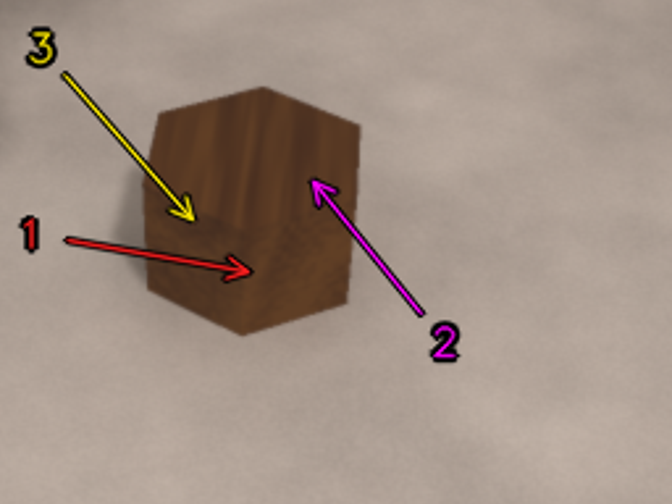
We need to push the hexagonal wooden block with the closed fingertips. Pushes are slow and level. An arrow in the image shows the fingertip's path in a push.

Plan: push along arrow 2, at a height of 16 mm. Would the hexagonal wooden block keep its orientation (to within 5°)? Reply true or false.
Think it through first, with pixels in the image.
The push goes from (421, 313) to (313, 182).
In the image, it goes mostly up.
The center of mass is at (253, 208). Projected to the push's height, it's at (253, 194).
The push's line passes right of the center of mass.
Pushing up, right of the center of mass, turns it counterclockwise.
Answer: false
